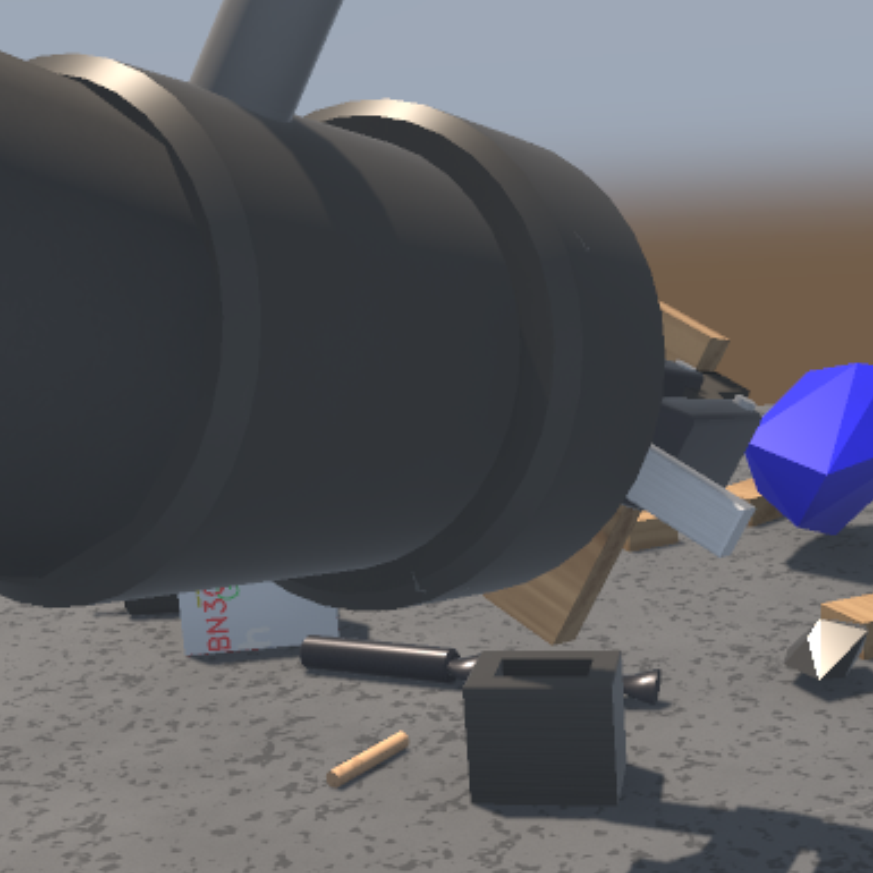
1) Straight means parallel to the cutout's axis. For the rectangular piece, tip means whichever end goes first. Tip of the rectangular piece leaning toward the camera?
No
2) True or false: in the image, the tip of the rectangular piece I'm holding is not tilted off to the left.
False
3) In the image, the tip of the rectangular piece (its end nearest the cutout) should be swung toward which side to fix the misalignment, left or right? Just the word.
right
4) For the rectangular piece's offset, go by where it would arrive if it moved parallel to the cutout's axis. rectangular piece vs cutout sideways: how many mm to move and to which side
3 mm, right
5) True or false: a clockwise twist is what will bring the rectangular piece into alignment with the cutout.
False
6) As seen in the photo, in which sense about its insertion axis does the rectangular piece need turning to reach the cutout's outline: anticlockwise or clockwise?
anticlockwise
